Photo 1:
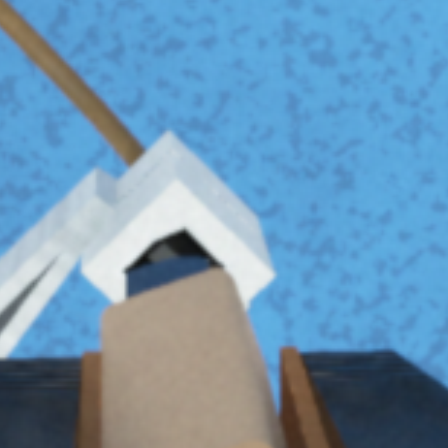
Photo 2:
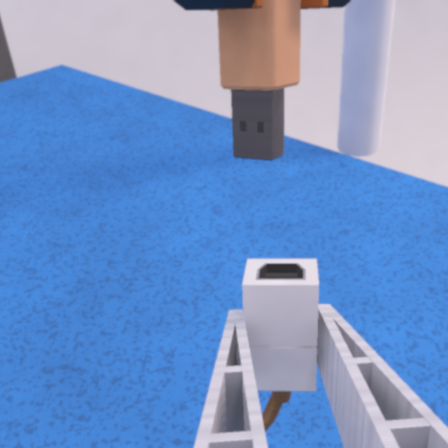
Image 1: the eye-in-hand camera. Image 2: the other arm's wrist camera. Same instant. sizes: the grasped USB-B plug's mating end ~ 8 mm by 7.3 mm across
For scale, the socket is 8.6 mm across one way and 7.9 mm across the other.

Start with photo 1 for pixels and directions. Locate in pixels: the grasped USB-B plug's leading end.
(178,299)

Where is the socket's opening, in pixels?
(178,273)

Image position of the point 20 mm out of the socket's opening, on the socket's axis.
(186,336)

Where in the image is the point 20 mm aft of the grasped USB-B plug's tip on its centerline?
(187,377)

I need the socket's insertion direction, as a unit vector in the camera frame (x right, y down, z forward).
[0.00, -0.25, 0.97]

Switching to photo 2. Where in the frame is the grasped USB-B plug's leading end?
(261,155)

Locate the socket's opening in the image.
(281,271)

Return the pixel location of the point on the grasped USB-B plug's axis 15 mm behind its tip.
(260,68)

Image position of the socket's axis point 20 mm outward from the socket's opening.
(281,169)

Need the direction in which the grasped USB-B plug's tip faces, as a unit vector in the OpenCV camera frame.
[0.02, 0.90, 0.44]

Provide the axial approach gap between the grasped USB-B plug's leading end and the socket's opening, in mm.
22

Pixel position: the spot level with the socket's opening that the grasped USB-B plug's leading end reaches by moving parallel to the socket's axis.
(263,266)

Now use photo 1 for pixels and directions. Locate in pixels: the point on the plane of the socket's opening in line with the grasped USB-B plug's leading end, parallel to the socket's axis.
(170,233)

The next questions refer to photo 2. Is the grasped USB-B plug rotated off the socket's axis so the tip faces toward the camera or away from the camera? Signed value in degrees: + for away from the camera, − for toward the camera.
0

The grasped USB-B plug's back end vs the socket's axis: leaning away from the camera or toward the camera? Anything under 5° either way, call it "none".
none

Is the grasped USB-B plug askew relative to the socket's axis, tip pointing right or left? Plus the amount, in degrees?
0°

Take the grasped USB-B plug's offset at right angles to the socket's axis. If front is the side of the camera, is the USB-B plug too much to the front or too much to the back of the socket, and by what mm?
Too much to the back, 3 mm.

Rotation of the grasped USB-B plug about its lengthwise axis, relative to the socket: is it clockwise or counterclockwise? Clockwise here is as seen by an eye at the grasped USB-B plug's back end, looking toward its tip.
Clockwise

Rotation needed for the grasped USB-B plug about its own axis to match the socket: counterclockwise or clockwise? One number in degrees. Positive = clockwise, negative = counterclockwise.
-25
